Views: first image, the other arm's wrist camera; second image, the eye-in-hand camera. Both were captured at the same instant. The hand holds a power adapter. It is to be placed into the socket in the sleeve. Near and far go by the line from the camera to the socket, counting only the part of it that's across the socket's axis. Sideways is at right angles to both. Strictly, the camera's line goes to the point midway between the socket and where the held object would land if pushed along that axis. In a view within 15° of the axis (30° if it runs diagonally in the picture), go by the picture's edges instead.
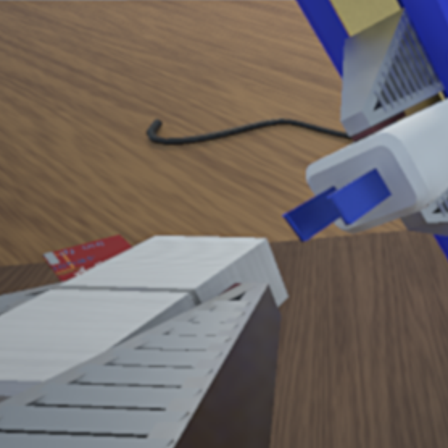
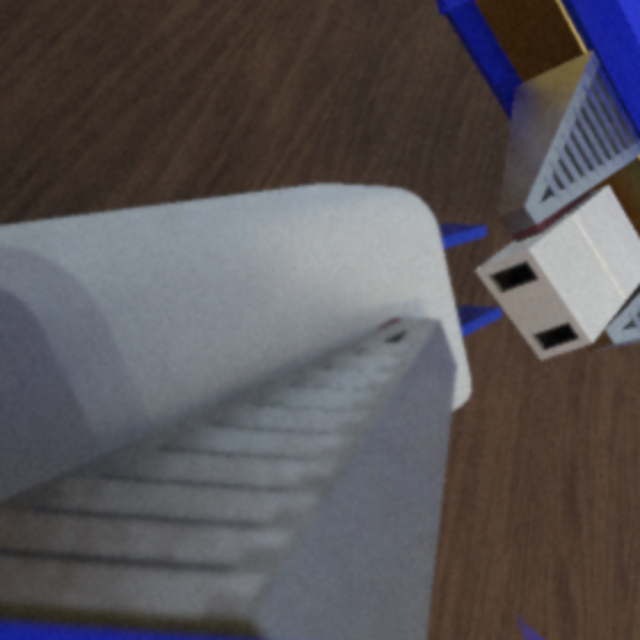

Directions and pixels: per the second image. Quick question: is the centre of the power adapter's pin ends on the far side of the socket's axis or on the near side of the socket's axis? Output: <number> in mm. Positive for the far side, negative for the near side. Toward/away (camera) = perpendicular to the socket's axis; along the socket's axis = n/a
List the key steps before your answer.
The second image: tip at (475, 270), socket at (535, 307)
The first image: tip at (314, 220), socket at (224, 267)
Let g be the gap along the axis, d the offset away from the second image's camera, and s the offset downward in the second image
s ≈ -10.2 mm
In the second image it looks 1.5 mm out along the axis: 0.64 g + 0.77 d + 0.05 s = 1.5
In the first image it looks 17.4 mm out along the axis: 0.72 g - 0.5 d - 0.47 s = 17.4
Solving: g = 12.3 mm, d = -7.6 mm
So: -7.6
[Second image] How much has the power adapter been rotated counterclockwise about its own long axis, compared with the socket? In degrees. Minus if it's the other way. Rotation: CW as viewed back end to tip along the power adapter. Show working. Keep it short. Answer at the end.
Across its tip, its midline runs from (466, 223) to (484, 314)
Matched to the socket, that would run from (450, 226) to (500, 312)
So it's rolled about 22° clockwise
So: -22
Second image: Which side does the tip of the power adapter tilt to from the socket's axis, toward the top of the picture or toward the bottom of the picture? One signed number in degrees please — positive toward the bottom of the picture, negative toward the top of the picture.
9
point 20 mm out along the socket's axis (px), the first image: (285, 225)
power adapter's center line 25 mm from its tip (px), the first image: (381, 177)
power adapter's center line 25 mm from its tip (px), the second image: (348, 319)
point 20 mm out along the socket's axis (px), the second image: (475, 366)
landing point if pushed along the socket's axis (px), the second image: (514, 241)
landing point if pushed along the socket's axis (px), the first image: (280, 246)
